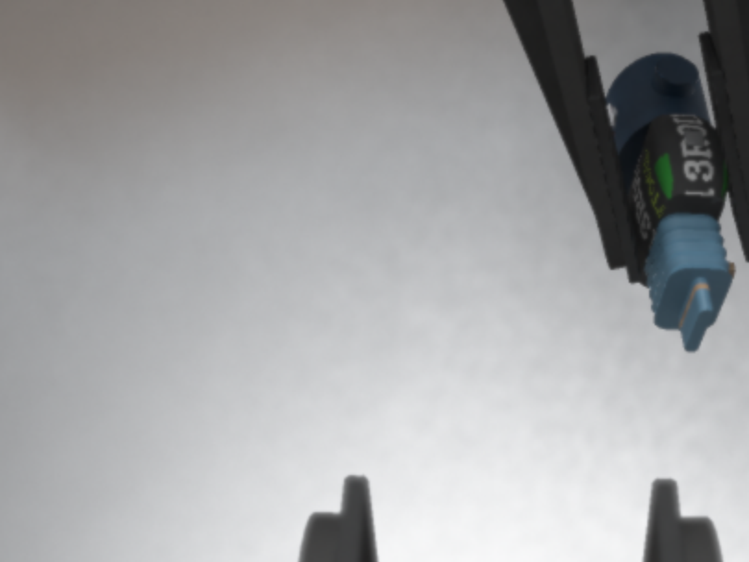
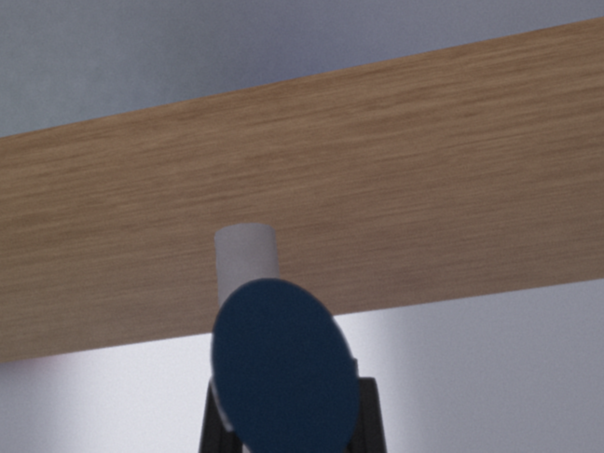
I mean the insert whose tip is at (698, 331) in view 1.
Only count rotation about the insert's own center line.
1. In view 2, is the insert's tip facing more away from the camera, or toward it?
away

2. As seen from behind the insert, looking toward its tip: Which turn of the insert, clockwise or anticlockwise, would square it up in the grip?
clockwise

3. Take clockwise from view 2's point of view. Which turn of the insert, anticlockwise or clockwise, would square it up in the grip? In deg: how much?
21 deg clockwise
